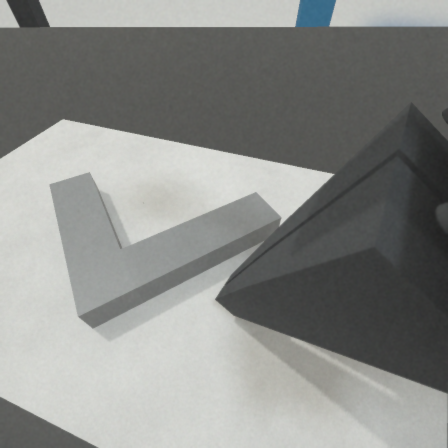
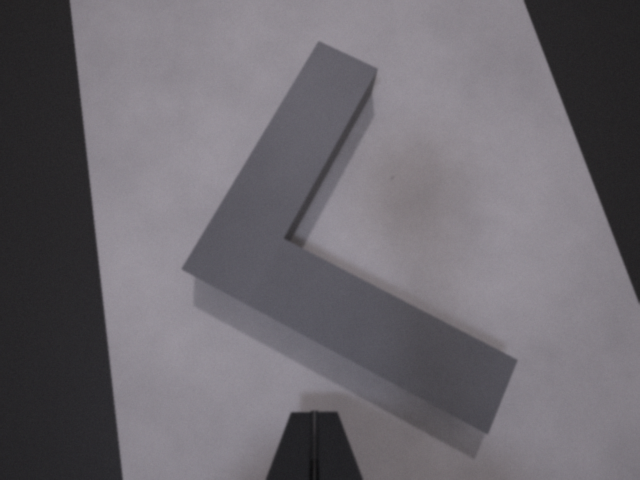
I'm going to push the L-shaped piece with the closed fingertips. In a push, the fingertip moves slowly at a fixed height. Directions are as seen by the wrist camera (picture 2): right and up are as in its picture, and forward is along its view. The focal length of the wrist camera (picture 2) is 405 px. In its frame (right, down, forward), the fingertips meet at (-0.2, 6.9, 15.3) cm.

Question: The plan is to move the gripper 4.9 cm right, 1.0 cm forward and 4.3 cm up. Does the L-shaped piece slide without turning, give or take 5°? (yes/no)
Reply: no

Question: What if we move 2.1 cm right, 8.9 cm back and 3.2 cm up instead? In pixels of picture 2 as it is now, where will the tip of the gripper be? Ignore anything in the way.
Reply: (441, 476)

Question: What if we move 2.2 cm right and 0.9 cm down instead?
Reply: (373, 447)
